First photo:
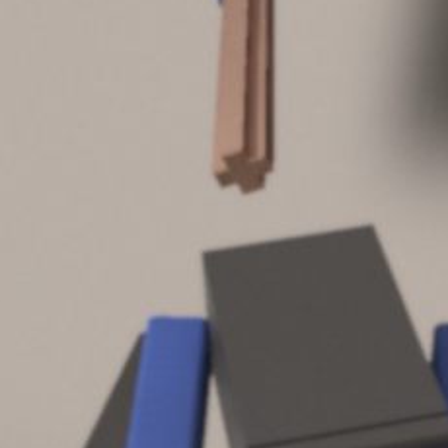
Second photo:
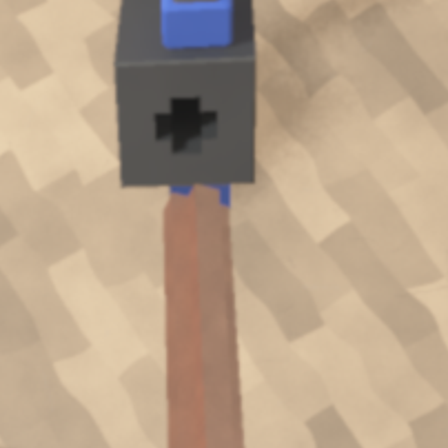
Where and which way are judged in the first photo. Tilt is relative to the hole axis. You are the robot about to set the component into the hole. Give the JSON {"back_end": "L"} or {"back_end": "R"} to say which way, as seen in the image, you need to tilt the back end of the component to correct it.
{"back_end": "L"}

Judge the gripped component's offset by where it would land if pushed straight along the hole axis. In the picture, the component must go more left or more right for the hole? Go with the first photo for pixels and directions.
More right

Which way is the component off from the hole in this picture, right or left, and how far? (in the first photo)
Left, 1 mm

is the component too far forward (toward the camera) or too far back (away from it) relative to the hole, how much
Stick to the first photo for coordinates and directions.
too far back, 1 mm

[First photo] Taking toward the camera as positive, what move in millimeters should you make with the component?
1 mm

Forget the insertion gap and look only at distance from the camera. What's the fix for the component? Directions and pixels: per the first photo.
Move it toward the camera.

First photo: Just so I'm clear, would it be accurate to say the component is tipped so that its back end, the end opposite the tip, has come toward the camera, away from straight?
No

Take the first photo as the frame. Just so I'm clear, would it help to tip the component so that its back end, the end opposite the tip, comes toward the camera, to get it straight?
Yes

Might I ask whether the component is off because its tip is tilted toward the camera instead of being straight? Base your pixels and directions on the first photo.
Yes
